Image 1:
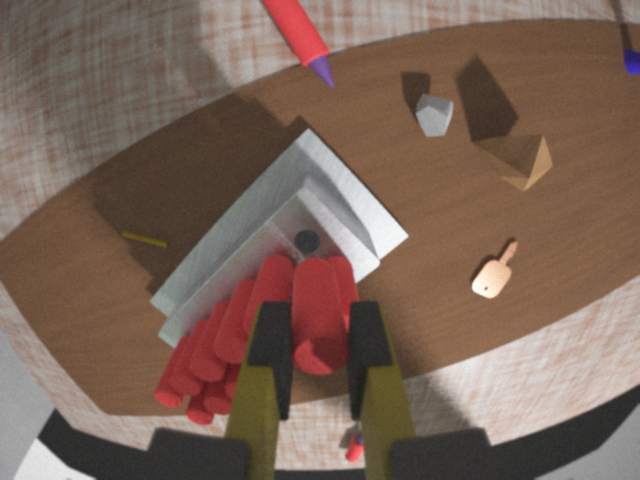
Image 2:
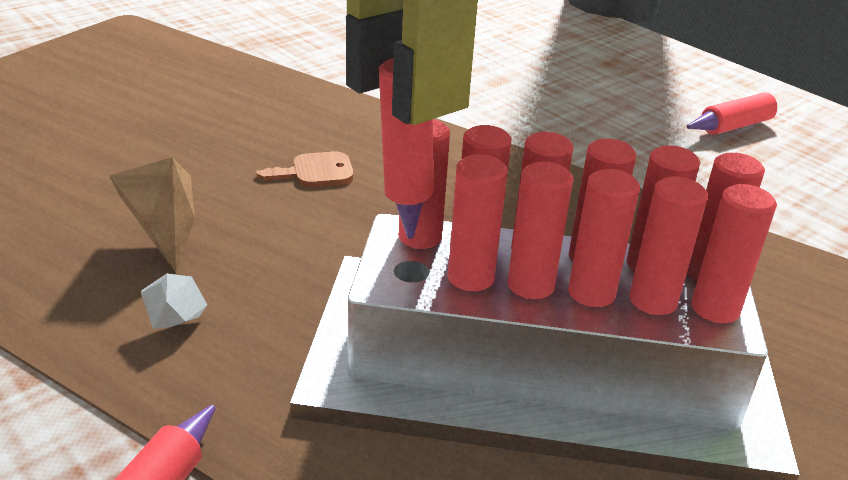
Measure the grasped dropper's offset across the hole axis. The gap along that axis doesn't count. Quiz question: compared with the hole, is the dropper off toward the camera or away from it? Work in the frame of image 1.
Away from it
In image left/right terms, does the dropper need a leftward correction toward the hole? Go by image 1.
Yes
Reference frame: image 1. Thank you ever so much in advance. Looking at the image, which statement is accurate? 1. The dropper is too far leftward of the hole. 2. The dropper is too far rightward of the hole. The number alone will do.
2
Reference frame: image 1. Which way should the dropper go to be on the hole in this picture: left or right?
left
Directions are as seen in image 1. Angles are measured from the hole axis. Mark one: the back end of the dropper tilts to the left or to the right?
right
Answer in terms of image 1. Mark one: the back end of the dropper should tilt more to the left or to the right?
left
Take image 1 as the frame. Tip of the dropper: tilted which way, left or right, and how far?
3° to the left
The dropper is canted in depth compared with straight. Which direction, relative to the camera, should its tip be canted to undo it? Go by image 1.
Toward the camera
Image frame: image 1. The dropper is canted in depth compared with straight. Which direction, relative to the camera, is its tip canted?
Away from the camera
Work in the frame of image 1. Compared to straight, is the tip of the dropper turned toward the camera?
No
